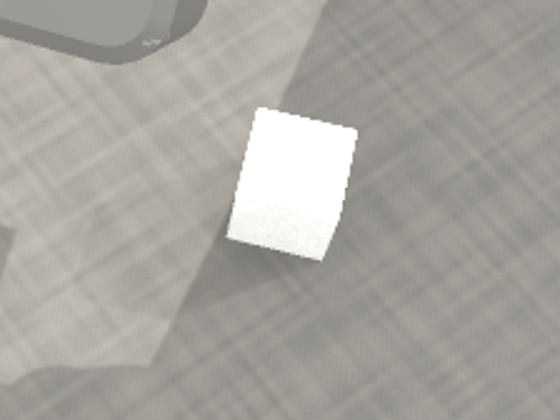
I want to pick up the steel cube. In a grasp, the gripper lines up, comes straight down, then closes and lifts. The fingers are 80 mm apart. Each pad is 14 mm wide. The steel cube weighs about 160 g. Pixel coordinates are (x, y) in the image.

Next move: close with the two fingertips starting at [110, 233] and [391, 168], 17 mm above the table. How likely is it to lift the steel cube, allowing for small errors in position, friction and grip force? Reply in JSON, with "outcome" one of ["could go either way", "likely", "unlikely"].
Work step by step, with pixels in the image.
Way in: clear.
The fingers overlap it by 10 mm from their tips.
Width at the pads: 32 mm
Once gripped, the pads press on it about 10° from head-on.
Weight: about 160 g
Center of mass: [290, 185], 4 mm horizontally from the middle of where it's gripped
The pads can hold that.
Answer: {"outcome": "likely"}
